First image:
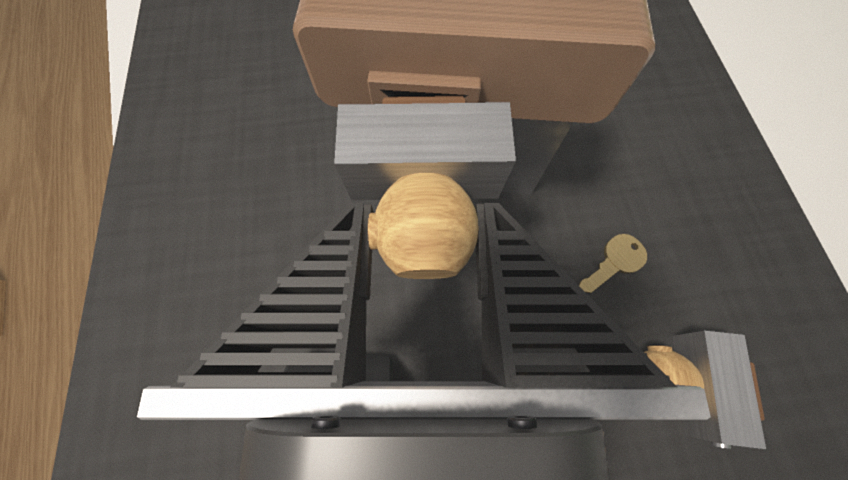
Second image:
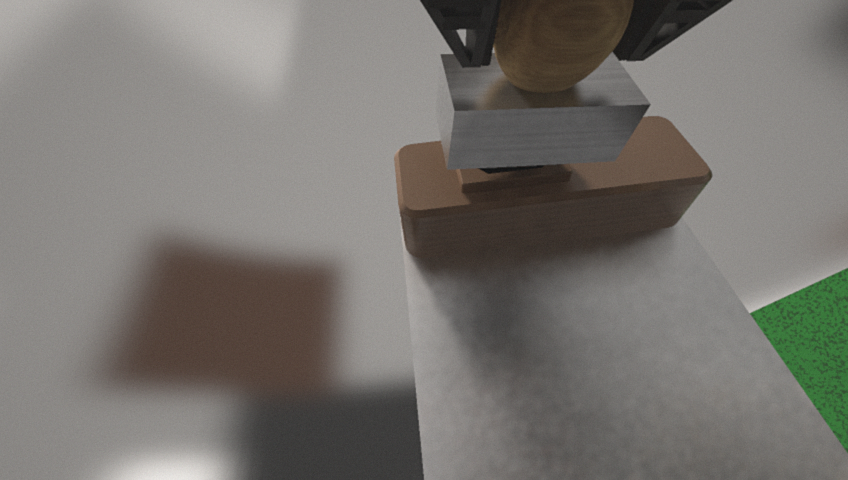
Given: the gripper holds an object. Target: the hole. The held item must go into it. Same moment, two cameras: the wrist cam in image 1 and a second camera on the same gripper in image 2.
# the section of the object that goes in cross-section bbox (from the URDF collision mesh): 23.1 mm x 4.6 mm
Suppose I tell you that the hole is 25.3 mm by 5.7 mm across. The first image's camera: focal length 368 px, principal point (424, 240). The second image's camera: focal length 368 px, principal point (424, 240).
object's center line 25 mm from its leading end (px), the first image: (425, 180)
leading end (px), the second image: (513, 161)
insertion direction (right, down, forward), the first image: [0.08, -0.93, 0.35]
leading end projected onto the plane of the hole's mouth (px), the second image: (513, 164)
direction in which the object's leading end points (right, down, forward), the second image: [-0.04, 0.56, 0.82]
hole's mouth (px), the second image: (512, 164)
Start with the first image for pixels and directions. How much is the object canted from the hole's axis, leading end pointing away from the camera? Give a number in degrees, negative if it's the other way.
-2.6
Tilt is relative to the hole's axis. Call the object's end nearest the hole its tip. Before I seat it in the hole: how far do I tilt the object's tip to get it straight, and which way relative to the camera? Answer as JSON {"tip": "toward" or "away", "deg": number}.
{"tip": "away", "deg": 2.6}
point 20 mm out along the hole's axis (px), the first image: (418, 158)
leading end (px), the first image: (423, 102)
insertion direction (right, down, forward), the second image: [0.06, 0.60, 0.80]
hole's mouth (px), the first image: (423, 99)
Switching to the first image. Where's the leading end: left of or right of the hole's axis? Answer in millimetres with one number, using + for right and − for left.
0
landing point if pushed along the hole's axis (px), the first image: (423, 99)
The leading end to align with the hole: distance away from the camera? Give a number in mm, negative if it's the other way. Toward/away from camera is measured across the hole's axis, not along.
0
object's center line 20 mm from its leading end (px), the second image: (533, 99)
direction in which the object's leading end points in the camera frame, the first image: [-0.02, -0.95, 0.30]
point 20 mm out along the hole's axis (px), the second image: (524, 101)
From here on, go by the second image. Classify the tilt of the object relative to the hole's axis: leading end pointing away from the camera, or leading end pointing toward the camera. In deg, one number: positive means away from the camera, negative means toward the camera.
0.8
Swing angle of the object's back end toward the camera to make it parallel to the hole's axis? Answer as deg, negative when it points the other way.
-0.8
